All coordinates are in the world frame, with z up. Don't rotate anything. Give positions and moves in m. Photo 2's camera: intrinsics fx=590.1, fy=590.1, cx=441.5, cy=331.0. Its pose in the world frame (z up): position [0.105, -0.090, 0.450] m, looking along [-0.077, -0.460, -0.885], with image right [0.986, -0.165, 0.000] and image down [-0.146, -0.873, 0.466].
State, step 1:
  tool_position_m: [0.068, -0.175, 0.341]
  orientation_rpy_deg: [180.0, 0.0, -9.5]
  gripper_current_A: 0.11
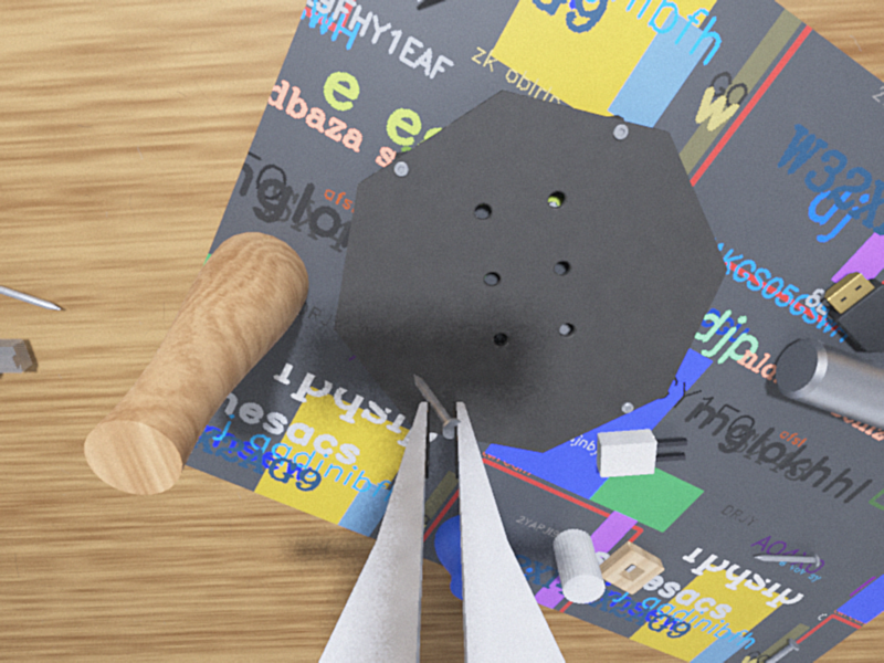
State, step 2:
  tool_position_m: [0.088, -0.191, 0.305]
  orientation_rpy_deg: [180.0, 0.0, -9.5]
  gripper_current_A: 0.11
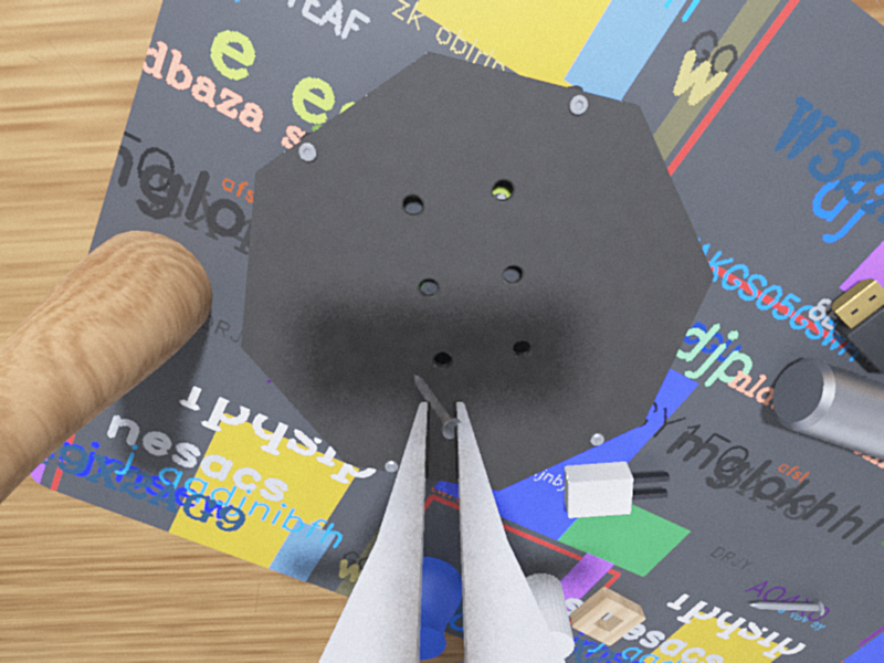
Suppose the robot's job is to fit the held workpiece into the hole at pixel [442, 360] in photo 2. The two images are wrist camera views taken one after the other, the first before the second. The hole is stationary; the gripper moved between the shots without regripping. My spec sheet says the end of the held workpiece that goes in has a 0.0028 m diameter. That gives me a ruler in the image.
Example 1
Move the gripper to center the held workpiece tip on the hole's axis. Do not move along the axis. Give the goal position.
[0.098, -0.187, 0.305]
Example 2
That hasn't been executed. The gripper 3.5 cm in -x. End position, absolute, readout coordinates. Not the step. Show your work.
Now at [0.088, -0.191, 0.305]
Move by [-0.035, 0.000, 0.000]
x: 0.088 - 0.035 = 0.053
y: -0.191 + 0.000 = -0.191
z: 0.305 + 0.000 = 0.305
So: [0.053, -0.191, 0.305]
